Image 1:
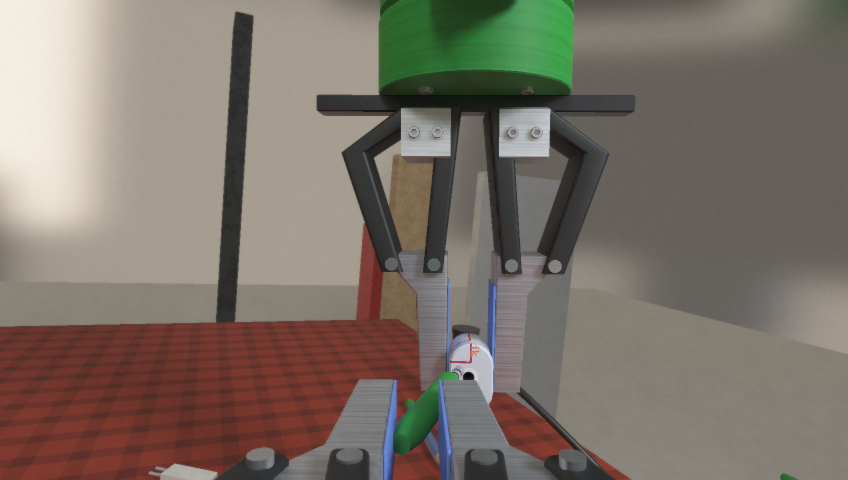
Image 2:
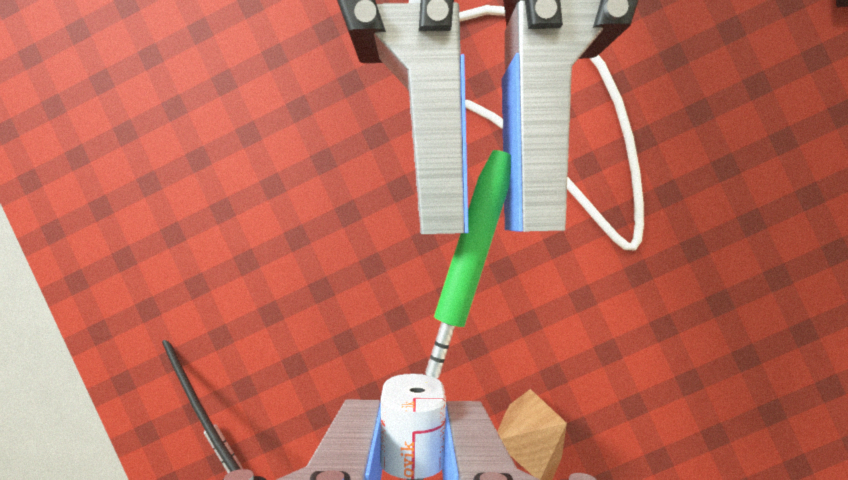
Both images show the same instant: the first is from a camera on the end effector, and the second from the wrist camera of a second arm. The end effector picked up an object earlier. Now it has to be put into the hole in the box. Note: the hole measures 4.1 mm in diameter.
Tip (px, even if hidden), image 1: (459, 370)
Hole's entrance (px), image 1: (468, 377)
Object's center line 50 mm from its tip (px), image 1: (409, 433)
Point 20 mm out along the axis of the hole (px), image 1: (472, 399)
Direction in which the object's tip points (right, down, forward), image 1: [0.32, -0.04, 0.95]
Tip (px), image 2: (431, 376)
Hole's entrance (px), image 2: (417, 390)
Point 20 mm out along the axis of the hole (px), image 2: (418, 310)
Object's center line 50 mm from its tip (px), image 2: (495, 177)
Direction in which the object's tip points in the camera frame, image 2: [-0.30, 0.95, 0.03]
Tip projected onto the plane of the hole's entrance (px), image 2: (431, 396)
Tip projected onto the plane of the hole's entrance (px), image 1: (459, 365)
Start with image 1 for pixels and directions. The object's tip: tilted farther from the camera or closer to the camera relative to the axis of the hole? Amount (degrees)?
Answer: Farther, 2.6°
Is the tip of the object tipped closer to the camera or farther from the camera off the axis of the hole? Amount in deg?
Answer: Farther, 2.6°
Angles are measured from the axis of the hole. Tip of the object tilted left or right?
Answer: Right
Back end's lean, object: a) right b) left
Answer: b
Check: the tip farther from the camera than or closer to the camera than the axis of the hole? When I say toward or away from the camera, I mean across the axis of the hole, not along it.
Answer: Closer
